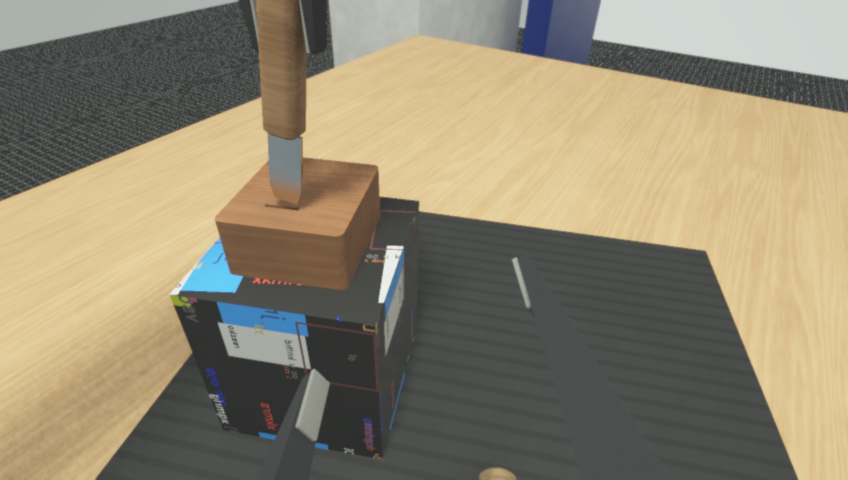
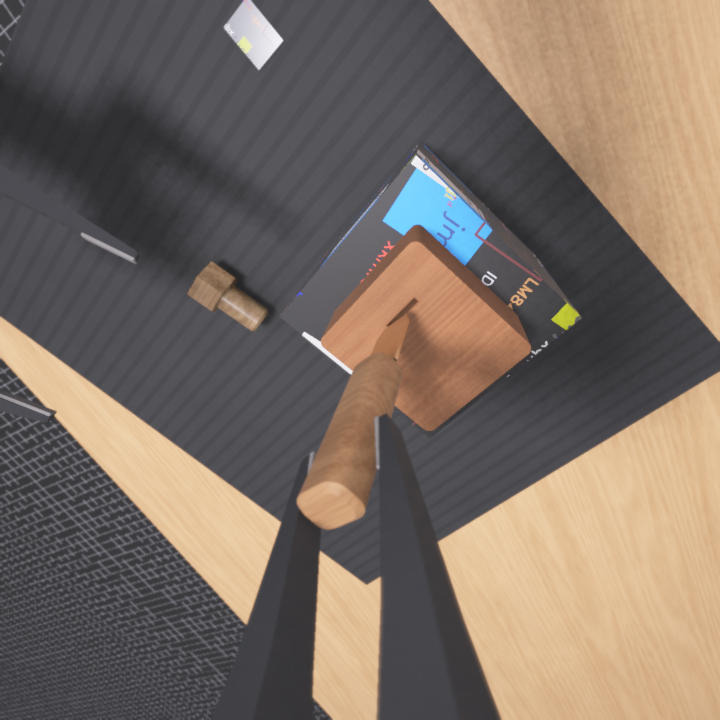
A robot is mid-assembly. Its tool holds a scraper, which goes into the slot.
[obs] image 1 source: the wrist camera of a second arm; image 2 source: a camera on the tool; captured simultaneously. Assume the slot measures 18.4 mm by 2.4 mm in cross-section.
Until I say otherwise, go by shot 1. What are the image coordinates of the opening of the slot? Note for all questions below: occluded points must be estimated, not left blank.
(282,206)

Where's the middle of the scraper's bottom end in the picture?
(286,200)

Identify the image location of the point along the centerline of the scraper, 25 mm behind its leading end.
(285,158)

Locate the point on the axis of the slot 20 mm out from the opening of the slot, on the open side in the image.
(275,172)

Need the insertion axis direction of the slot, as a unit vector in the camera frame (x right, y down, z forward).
[-0.02, 0.80, 0.60]

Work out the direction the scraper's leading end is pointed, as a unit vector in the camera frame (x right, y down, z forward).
[-0.16, 0.77, 0.62]

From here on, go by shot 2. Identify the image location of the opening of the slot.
(402,314)

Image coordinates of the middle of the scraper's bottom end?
(395,322)

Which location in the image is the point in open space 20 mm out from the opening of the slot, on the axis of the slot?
(399,332)

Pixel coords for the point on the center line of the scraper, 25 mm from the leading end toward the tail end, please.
(385,351)

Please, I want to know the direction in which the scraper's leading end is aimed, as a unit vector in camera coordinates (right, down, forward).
[0.23, -0.54, 0.81]

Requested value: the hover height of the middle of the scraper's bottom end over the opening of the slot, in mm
4.4

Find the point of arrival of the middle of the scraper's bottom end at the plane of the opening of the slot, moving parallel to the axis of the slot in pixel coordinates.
(396,318)

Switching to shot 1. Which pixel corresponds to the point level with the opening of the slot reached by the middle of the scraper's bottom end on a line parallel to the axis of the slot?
(287,207)

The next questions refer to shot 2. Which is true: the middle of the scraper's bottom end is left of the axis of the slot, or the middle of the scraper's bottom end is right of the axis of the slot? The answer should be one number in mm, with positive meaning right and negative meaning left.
-2.2

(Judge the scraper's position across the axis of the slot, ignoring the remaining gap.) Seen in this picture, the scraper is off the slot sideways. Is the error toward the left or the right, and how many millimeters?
Toward the left, 2.2 mm

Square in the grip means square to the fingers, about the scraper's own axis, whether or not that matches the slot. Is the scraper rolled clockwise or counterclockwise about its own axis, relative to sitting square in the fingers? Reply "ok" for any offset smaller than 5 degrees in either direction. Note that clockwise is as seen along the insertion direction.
Counterclockwise

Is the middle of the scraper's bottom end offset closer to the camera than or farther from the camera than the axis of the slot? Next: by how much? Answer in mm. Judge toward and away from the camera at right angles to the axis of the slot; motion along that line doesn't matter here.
2.4 mm farther

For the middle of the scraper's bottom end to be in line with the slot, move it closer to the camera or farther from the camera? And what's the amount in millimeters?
2.4 mm closer

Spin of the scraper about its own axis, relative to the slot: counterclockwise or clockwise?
Clockwise

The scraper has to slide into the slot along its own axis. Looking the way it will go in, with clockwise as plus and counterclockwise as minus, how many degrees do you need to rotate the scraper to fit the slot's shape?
-7°

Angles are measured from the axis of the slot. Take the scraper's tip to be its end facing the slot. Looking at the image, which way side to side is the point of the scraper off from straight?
Right

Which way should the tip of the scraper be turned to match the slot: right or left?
Left

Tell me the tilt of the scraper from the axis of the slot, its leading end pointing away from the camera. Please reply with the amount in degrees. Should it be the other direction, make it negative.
-6

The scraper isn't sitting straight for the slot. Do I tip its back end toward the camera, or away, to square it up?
Toward
